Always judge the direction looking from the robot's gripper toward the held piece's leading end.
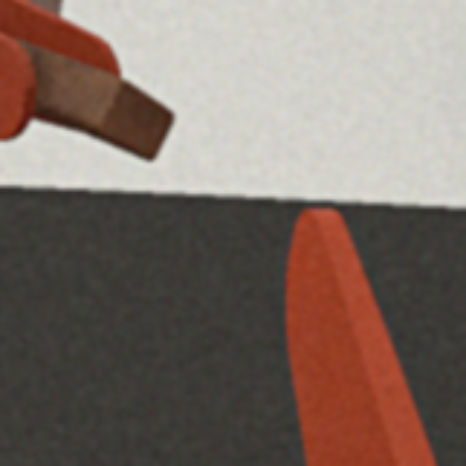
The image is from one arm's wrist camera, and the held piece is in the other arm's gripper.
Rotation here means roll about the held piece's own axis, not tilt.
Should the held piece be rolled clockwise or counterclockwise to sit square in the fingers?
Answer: Clockwise
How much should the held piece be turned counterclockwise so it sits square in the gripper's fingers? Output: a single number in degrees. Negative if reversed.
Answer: -27
